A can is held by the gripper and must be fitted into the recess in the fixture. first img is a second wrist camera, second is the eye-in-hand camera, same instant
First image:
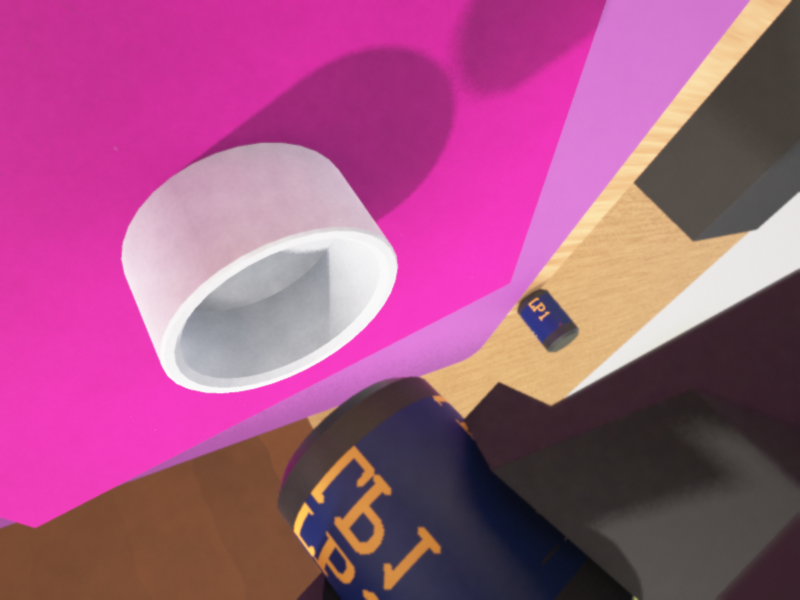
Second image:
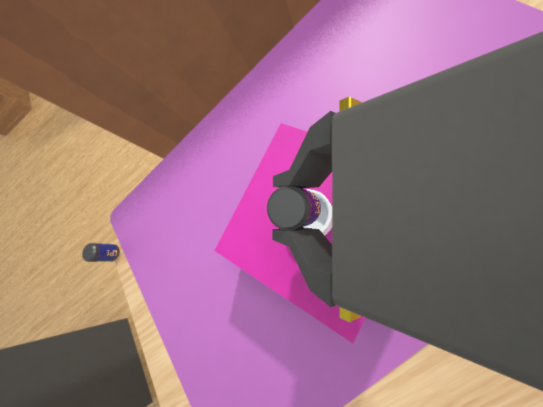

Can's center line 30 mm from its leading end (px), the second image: (290, 208)
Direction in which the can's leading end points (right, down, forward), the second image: [0.36, 0.01, 0.93]
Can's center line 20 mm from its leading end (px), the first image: (454, 559)
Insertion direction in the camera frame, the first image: [-0.50, -0.75, 0.43]
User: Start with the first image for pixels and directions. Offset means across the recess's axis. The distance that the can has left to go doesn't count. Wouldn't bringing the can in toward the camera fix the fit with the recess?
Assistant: No
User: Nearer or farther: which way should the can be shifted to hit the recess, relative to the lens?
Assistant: Farther
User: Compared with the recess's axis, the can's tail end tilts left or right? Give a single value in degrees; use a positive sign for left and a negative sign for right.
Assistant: -11
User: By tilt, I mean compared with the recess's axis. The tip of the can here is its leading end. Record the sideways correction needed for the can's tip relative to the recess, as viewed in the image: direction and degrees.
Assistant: Right, 11°
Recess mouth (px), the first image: (290, 320)
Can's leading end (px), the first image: (348, 436)
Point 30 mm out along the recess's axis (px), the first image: (388, 498)
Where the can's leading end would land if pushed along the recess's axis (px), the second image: (309, 213)
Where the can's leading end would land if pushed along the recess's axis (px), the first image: (283, 315)
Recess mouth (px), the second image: (306, 213)
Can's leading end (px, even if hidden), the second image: (303, 207)
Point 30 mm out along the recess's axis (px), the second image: (296, 205)
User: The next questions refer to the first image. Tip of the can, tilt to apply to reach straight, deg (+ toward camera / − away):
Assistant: 3°
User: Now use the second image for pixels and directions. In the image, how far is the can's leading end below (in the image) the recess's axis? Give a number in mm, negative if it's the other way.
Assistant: 0.3
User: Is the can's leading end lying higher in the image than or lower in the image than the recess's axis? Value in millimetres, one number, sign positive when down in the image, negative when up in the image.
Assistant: 0.3
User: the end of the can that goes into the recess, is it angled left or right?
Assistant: right
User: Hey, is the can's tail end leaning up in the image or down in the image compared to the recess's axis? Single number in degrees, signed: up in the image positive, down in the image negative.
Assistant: -11
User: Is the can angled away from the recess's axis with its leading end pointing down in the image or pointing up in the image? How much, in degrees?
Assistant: Up, 11°
